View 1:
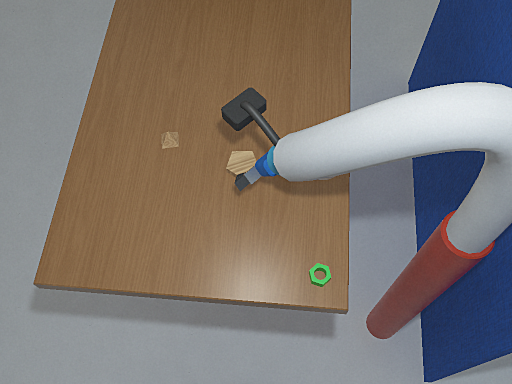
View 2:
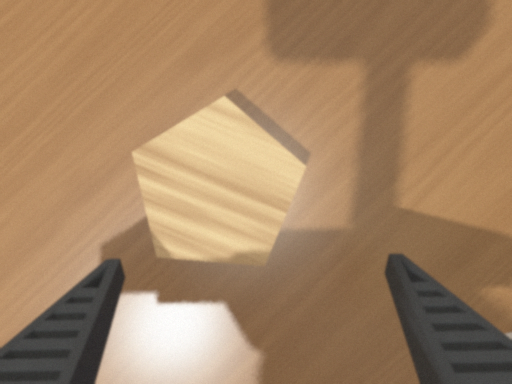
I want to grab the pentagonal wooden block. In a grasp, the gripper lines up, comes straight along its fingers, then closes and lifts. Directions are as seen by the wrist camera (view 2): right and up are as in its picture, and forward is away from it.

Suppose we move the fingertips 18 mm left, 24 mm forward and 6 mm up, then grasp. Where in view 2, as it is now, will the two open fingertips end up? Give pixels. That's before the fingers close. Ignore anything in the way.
(94, 237) and (315, 234)

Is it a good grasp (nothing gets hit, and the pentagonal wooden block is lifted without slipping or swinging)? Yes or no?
Yes

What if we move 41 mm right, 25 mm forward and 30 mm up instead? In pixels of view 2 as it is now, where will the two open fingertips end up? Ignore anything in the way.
(259, 171) and (478, 167)

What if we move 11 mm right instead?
(160, 268) and (423, 263)
